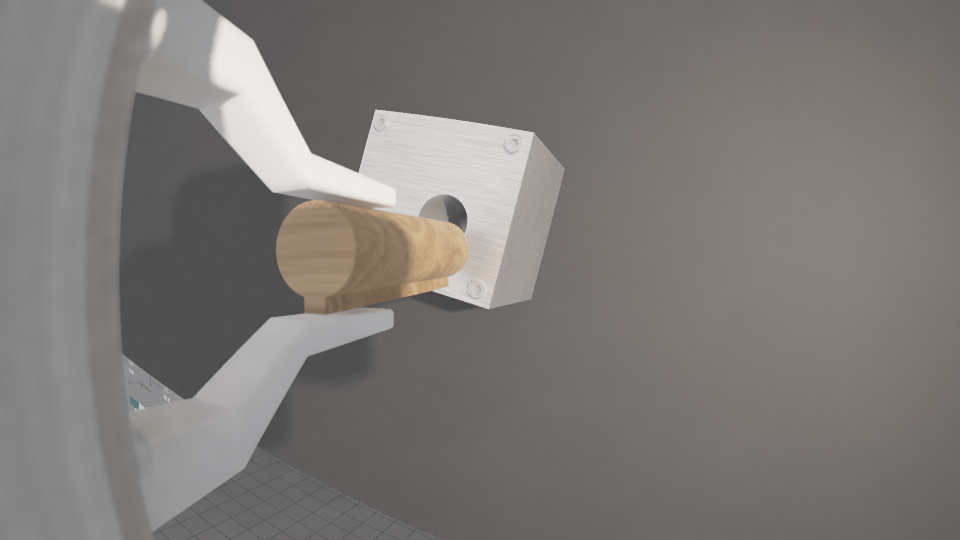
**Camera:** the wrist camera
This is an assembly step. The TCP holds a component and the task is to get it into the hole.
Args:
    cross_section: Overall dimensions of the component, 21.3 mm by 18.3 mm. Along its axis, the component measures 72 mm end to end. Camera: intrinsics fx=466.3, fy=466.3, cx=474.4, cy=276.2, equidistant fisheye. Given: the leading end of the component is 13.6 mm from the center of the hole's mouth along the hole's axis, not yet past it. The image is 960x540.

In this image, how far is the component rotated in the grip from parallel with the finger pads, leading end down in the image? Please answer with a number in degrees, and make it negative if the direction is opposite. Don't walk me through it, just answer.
-2
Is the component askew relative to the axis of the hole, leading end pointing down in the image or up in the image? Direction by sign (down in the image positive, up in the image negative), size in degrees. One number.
-1
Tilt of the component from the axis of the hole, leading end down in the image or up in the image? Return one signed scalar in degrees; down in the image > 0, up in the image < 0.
-1
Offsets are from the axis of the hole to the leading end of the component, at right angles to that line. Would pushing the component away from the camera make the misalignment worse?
No
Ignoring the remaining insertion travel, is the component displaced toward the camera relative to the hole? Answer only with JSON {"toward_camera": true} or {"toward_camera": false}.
{"toward_camera": true}
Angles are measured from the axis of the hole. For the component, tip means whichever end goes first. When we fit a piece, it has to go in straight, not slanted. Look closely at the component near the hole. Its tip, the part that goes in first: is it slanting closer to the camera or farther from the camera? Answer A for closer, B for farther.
B
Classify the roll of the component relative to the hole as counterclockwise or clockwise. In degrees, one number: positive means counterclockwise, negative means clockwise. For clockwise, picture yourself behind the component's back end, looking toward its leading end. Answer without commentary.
15
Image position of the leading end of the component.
[441, 249]
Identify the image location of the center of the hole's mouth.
[442, 221]
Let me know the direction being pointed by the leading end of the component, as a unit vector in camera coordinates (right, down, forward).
[0.26, -0.05, 0.96]
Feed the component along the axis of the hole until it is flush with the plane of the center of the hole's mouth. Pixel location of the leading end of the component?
[458, 251]
